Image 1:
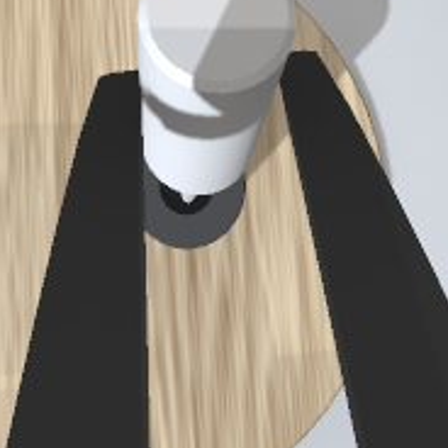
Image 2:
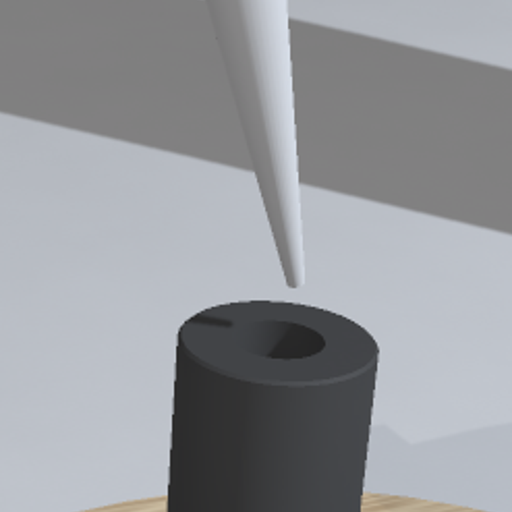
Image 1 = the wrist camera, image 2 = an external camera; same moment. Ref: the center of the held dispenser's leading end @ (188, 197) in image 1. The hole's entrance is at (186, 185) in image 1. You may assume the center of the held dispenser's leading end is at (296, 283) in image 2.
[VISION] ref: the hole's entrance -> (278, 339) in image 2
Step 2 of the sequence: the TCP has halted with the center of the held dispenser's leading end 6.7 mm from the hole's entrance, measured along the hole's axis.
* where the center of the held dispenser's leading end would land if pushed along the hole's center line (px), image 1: (187, 194)
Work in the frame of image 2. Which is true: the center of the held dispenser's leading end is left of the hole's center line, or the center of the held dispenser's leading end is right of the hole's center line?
right
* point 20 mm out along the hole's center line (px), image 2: (293, 173)
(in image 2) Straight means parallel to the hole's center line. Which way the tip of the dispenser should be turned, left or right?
It should be turned to the left.
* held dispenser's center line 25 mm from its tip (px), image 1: (192, 166)
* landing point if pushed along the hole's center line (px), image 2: (291, 337)
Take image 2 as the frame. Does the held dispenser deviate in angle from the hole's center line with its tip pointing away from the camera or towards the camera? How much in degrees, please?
6° away
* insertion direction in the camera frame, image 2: [-0.08, 0.86, 0.51]
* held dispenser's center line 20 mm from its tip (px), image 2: (267, 120)
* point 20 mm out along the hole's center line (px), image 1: (187, 191)
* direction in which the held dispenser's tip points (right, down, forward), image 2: [0.16, 0.80, 0.58]
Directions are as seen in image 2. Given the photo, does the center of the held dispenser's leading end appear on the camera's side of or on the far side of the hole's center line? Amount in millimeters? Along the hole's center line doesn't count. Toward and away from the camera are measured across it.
1.0 mm to the far side
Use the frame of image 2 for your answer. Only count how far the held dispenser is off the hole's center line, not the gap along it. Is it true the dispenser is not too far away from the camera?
No
